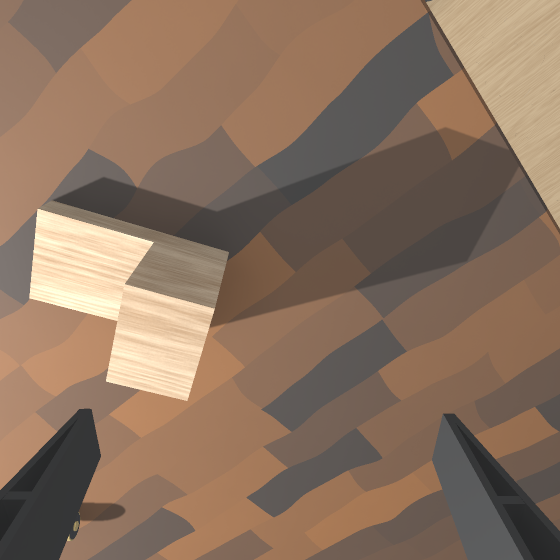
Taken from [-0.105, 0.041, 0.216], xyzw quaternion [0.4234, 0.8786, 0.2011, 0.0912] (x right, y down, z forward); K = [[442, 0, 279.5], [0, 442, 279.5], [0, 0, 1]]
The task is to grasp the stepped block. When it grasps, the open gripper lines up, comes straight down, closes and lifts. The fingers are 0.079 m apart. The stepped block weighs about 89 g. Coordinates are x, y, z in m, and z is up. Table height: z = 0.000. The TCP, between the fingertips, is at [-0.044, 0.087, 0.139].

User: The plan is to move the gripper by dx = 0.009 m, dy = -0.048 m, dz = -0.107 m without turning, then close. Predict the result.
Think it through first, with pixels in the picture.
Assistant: Open fingertips: [77, 206] and [262, 210]
Their height above the table: 0.032 m
Way in: clear.
Between the pads: nothing. They close 0.015 m to the side of it.
Answer: The fingers miss it, and close on air.
